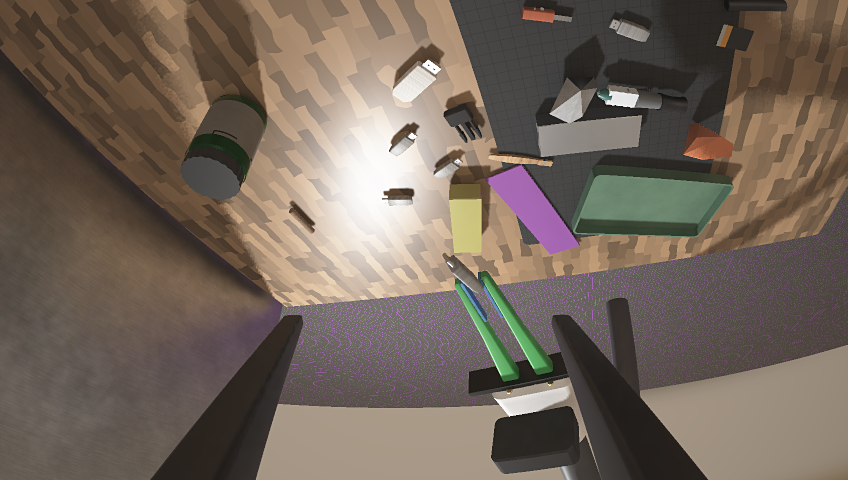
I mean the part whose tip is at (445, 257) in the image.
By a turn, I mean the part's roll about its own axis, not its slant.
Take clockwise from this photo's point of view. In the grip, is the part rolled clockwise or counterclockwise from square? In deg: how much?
26° counterclockwise

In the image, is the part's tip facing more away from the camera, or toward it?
toward

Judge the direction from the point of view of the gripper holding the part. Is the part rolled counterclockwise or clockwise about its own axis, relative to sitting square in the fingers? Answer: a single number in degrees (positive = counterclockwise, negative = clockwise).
-26

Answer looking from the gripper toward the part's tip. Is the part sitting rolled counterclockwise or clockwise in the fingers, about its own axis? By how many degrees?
26° clockwise
